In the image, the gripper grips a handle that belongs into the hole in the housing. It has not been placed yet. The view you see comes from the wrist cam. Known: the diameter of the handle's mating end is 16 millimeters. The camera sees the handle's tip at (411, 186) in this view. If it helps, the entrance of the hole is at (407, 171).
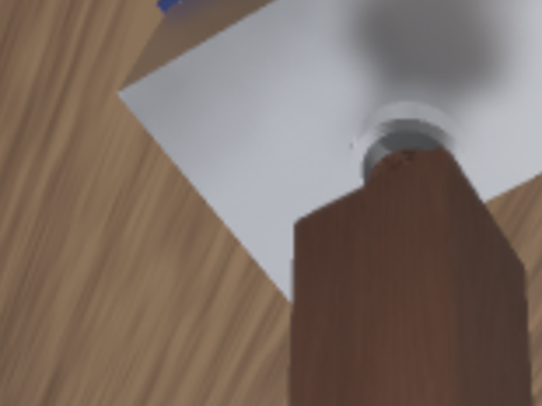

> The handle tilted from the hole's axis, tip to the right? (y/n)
no
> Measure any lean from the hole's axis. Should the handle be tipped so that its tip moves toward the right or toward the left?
Its tip should move toward the right.
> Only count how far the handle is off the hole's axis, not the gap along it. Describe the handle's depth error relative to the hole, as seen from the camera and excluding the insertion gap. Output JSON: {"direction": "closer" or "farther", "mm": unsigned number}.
{"direction": "closer", "mm": 3.7}
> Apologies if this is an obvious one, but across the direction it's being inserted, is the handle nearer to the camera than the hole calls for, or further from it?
nearer
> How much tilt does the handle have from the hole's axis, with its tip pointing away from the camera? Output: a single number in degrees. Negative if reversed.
1
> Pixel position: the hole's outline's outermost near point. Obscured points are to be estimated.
(411, 130)
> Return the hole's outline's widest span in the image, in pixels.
92
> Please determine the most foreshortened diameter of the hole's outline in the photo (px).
80
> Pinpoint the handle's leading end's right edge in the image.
(452, 189)
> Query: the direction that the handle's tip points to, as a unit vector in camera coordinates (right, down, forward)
[-0.09, -0.50, 0.86]
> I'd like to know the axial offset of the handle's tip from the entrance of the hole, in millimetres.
11.7
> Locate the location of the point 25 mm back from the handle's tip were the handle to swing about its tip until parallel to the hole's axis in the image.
(404, 264)
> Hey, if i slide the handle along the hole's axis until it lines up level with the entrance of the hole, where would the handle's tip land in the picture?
(414, 154)
